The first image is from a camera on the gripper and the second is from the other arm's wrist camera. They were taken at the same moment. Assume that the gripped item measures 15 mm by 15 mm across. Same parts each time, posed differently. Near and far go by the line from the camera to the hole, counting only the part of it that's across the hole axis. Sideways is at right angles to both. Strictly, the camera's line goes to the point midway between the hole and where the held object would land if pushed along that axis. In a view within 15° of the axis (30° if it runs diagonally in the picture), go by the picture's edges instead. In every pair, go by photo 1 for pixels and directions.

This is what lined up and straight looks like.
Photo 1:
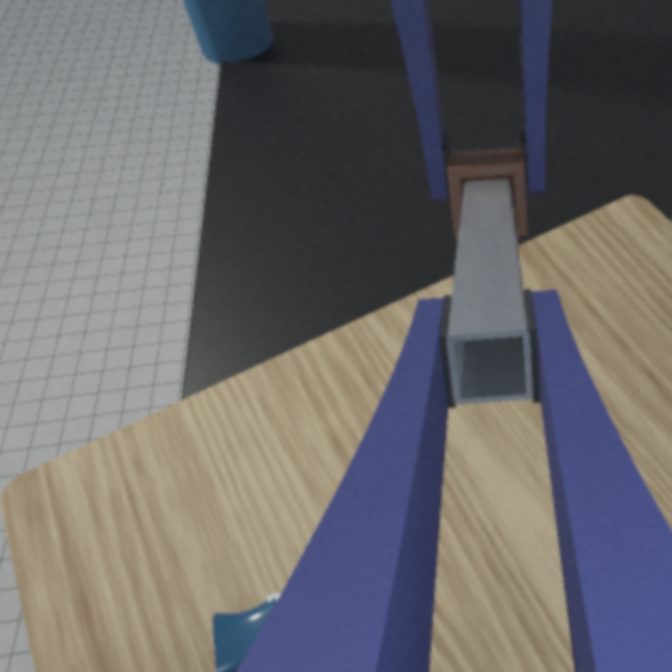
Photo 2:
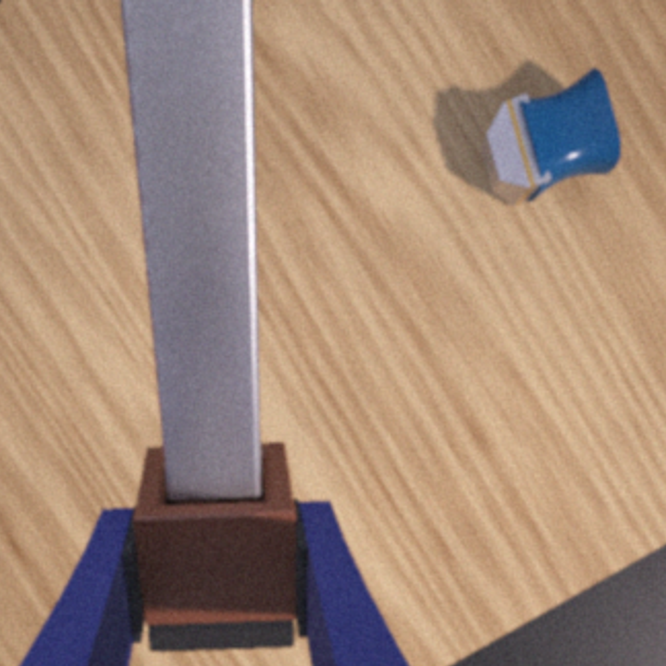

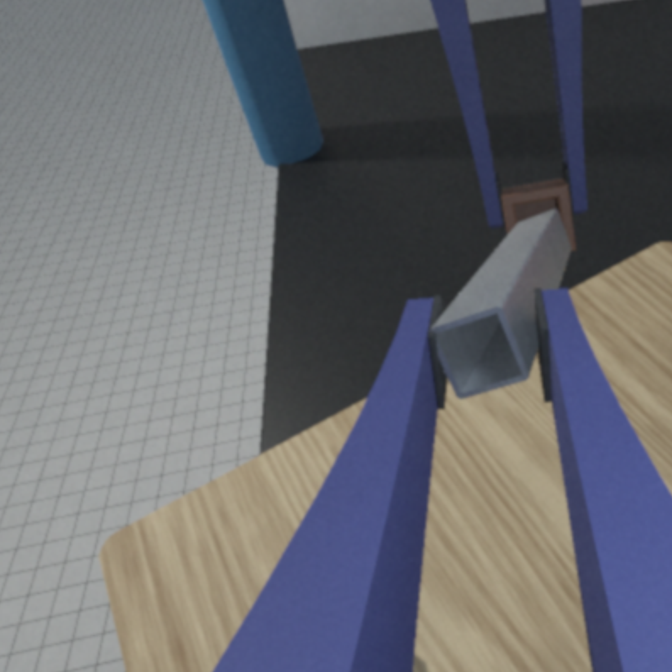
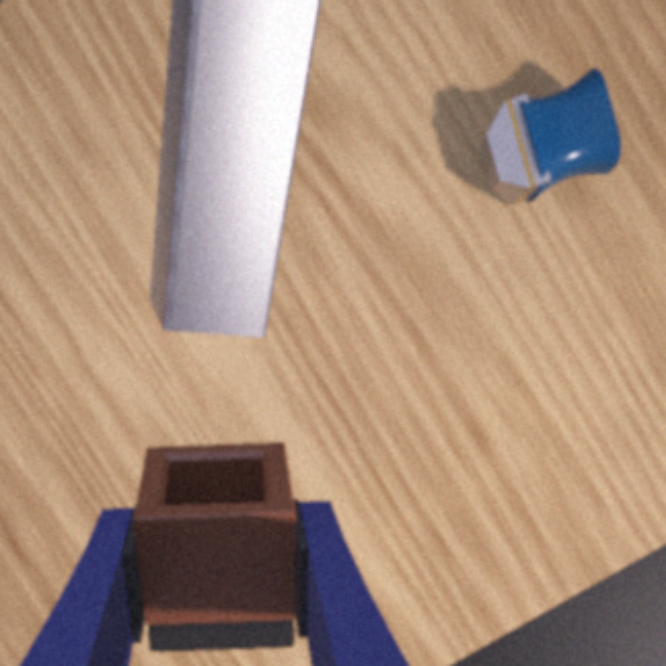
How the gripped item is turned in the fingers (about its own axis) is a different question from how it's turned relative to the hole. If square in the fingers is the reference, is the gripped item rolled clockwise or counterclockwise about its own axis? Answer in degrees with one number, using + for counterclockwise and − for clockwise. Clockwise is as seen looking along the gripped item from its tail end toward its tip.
18

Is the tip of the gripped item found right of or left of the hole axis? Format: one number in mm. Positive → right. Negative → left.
0.0

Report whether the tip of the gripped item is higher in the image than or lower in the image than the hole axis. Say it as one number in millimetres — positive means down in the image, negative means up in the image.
0.0

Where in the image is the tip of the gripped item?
[543, 236]

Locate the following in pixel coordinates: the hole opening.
[539, 223]

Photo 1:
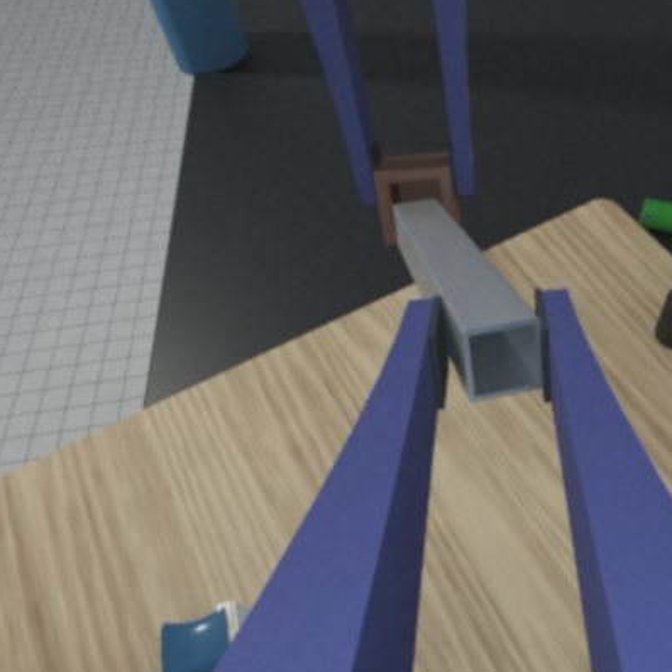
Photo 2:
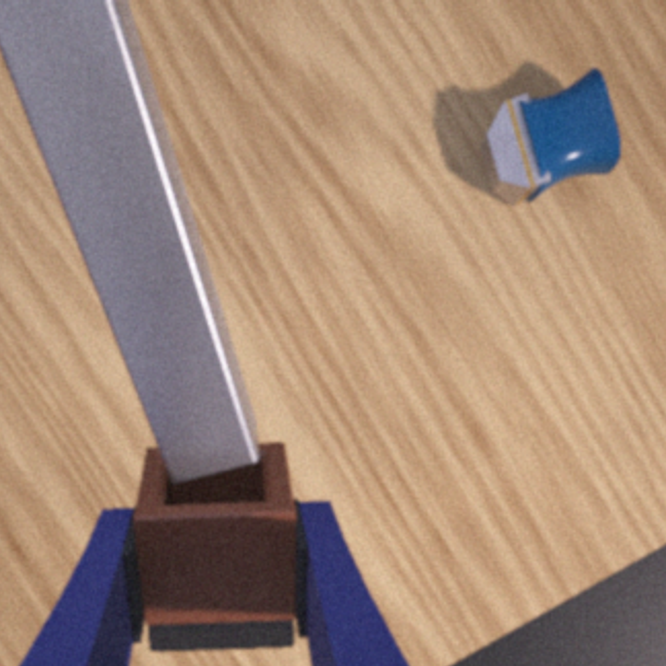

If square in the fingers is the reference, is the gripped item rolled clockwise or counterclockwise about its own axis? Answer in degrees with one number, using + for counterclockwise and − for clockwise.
0

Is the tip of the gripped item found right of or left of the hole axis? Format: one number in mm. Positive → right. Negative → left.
2.1

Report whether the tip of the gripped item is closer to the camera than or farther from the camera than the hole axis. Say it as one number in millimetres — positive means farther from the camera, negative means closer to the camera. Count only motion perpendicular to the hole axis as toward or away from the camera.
4.6

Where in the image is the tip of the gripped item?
[418, 223]

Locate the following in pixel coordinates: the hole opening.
[416, 207]

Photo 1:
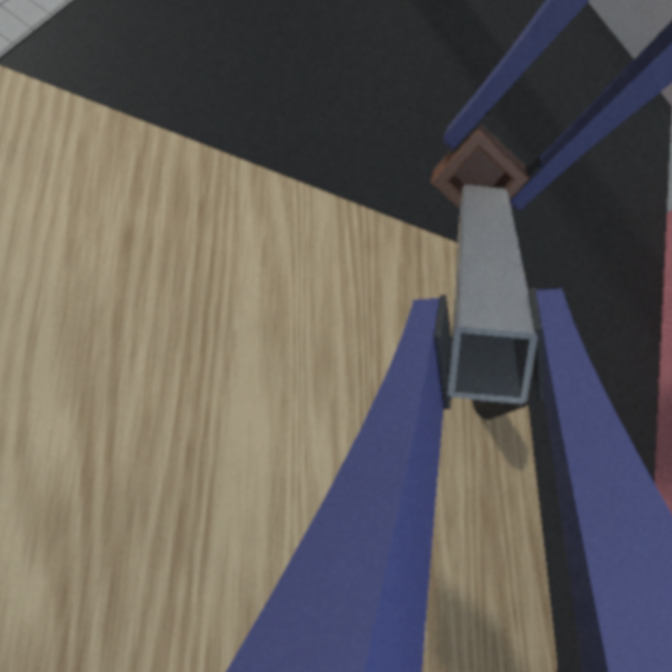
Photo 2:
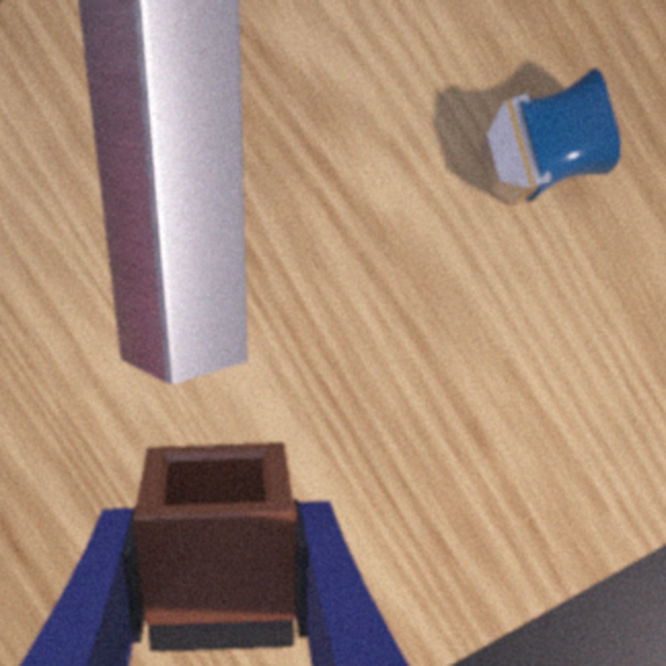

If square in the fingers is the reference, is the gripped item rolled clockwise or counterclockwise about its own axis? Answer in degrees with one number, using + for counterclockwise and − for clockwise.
-11

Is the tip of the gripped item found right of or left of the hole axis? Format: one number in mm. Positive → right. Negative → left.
0.7

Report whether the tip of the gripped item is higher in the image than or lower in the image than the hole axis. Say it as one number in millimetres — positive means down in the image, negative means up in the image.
5.1

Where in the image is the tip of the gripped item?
[483, 209]

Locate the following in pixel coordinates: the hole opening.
[480, 180]

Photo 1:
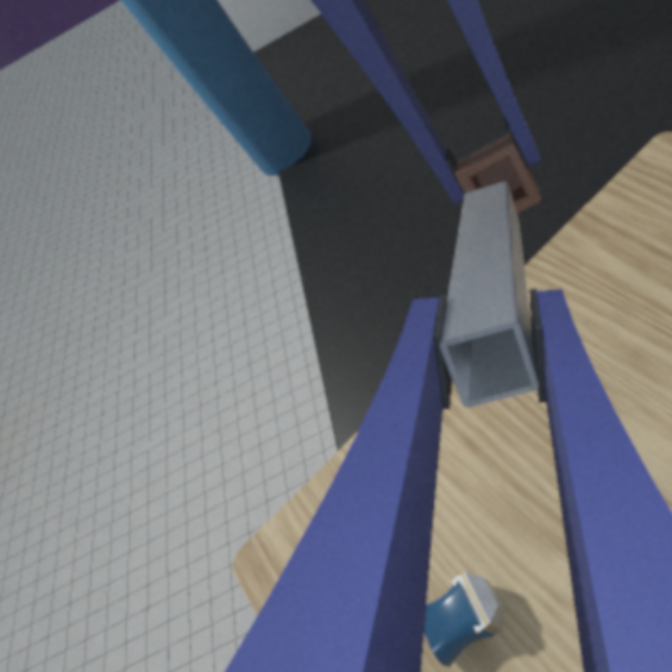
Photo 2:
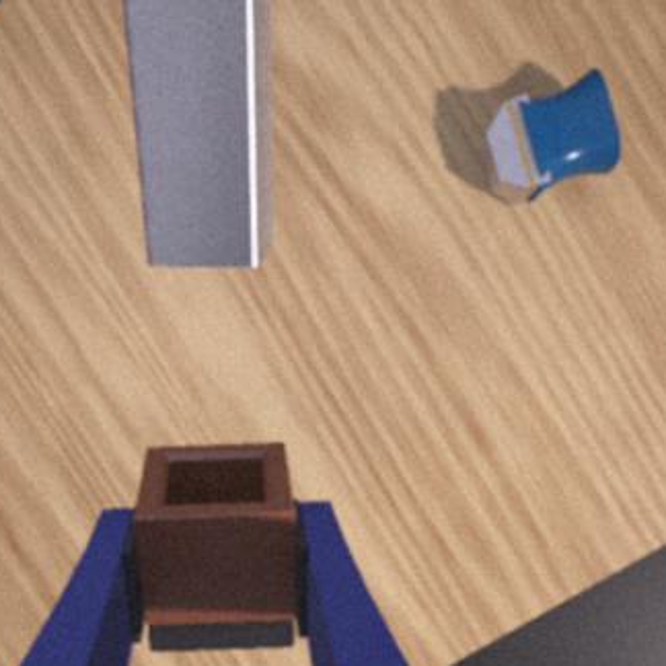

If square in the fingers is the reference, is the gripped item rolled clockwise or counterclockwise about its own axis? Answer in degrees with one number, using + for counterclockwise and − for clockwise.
13

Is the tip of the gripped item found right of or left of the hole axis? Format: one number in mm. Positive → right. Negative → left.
-2.5

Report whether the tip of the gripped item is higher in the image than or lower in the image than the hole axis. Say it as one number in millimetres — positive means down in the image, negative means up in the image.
-1.6

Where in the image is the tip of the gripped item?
[492, 208]

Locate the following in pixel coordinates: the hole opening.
[498, 187]
